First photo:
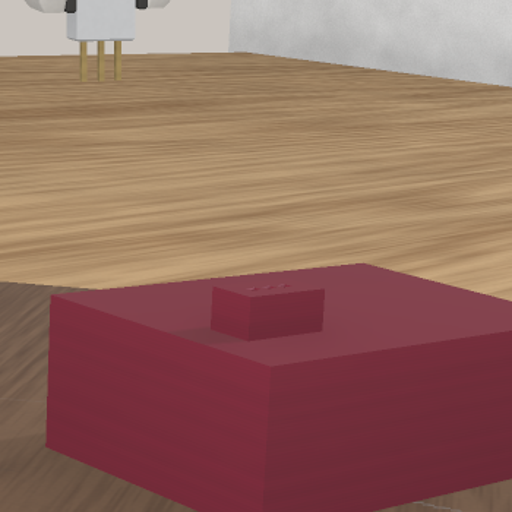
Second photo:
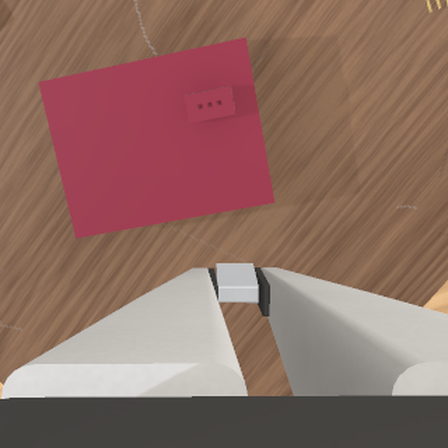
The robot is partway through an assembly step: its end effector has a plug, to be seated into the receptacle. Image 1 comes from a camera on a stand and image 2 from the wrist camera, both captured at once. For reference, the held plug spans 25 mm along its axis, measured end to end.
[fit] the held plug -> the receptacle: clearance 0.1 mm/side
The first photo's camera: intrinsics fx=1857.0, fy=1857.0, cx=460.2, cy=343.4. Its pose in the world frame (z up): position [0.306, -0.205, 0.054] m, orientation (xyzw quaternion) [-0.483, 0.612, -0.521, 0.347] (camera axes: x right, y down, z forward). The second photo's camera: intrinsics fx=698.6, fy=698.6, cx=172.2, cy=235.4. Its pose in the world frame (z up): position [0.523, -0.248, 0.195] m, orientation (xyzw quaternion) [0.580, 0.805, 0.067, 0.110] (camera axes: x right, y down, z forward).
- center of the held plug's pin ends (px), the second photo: [234, 264]
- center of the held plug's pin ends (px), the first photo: [100, 80]
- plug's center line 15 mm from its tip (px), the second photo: [236, 281]

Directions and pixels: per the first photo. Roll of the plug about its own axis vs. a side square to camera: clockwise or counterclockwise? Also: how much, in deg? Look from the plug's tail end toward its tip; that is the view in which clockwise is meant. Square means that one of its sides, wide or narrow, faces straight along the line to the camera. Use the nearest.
25° counterclockwise

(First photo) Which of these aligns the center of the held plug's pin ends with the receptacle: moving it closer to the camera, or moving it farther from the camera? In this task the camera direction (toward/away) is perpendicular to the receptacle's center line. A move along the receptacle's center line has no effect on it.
closer

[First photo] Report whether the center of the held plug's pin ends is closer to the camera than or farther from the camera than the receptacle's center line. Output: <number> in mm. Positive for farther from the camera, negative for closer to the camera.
29.8
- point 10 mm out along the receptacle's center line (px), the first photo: [273, 210]
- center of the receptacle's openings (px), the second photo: [209, 104]
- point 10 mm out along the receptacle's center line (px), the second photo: [207, 107]
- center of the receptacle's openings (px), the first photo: [269, 287]
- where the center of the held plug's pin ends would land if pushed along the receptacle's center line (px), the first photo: [94, 237]
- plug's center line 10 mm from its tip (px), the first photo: [100, 7]

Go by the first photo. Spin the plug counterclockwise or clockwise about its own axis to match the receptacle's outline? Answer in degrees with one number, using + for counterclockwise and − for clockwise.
11
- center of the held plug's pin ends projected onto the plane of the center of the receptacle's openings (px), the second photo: [235, 242]
